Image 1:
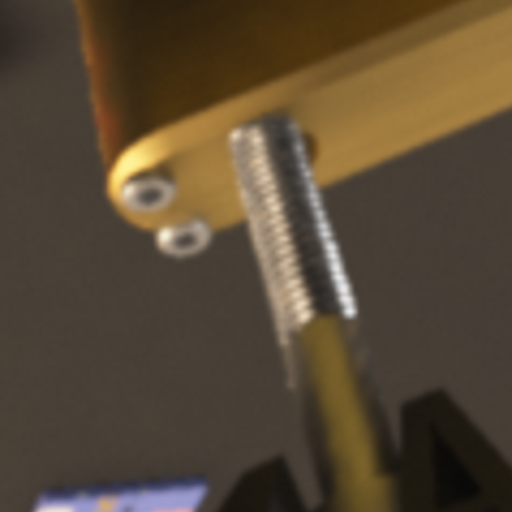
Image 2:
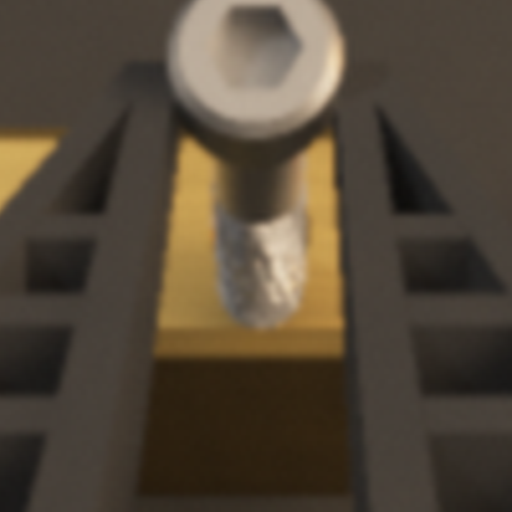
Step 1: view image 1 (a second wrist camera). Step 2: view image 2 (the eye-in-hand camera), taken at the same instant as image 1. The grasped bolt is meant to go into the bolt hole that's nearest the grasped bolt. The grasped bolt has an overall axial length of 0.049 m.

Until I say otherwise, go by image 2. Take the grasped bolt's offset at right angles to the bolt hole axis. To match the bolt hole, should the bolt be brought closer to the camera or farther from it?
Farther
